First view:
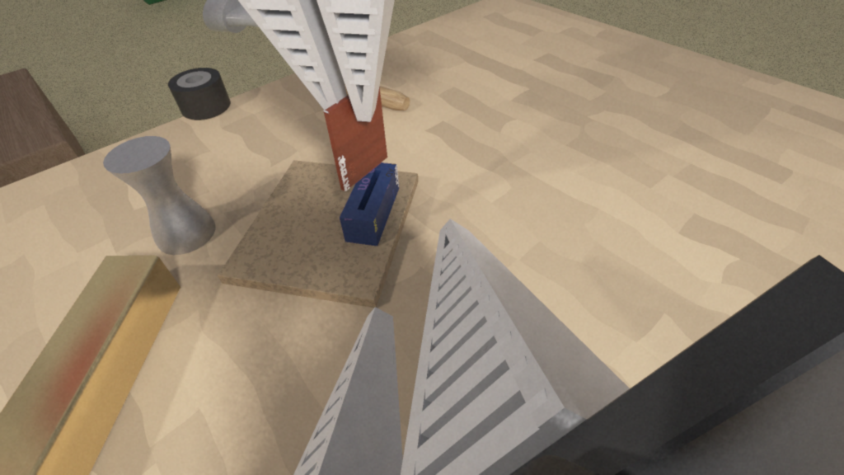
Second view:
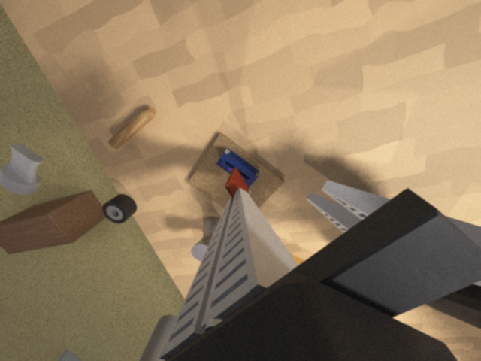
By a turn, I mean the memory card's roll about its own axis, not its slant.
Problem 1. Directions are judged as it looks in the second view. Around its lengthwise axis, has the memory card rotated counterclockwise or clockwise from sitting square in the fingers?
Clockwise

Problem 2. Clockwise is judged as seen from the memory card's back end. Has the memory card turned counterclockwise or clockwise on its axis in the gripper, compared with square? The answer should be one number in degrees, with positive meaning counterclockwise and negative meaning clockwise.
-24

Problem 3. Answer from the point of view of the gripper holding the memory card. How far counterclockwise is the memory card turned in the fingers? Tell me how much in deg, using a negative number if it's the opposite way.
-24
